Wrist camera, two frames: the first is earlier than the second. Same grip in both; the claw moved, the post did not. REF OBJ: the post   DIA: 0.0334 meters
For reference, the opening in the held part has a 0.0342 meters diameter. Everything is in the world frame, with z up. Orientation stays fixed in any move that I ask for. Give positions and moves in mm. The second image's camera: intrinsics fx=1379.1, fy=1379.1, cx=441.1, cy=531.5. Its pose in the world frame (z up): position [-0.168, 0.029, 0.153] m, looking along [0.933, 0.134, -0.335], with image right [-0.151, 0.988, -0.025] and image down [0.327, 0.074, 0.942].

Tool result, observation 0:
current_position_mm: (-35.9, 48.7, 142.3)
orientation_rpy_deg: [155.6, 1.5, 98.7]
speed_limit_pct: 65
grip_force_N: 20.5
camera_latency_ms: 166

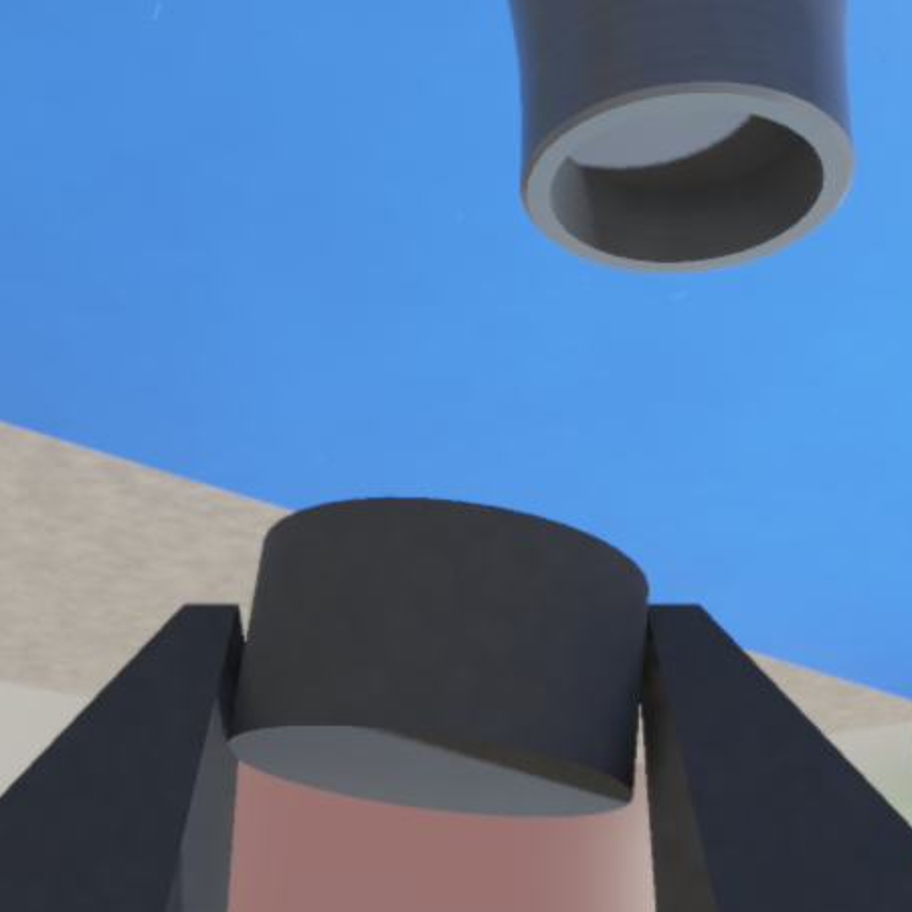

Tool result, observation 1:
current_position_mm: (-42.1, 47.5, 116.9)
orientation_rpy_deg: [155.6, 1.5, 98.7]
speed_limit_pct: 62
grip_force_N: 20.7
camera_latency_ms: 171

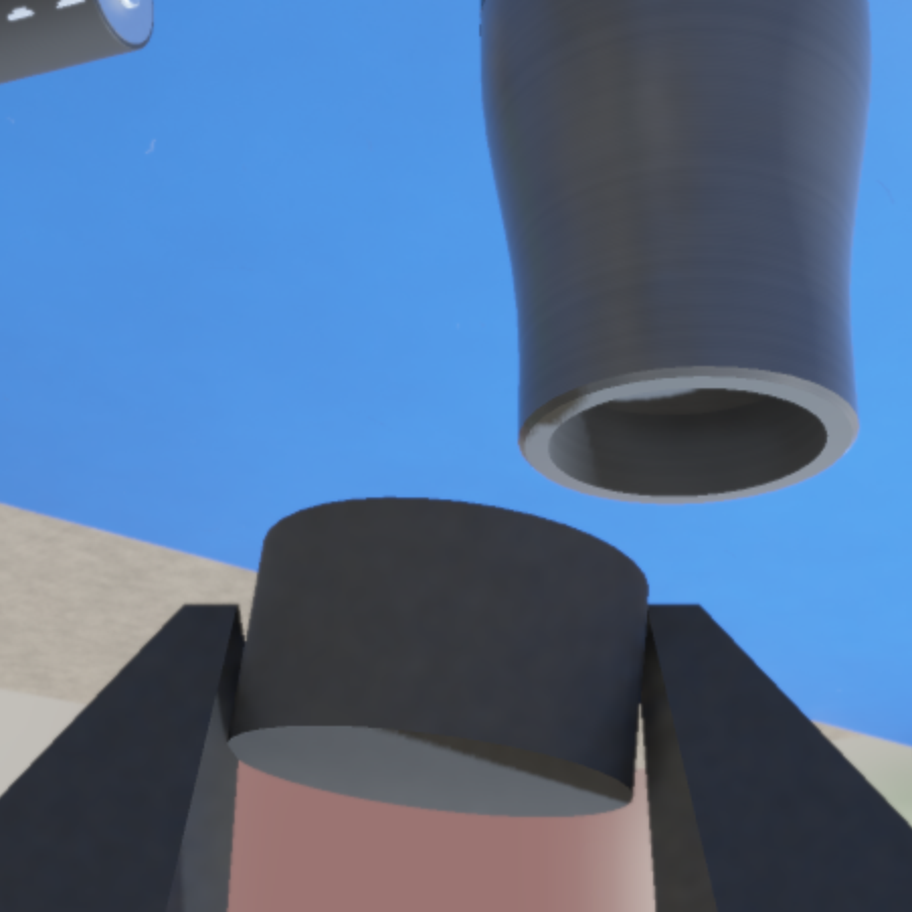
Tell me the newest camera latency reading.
171 ms
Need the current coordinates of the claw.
(-42.1, 47.5, 116.9)
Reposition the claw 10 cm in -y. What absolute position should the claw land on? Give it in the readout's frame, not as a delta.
(-42.1, -52.5, 116.9)
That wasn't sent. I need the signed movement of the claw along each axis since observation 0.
(-6.2, -1.2, -25.4)
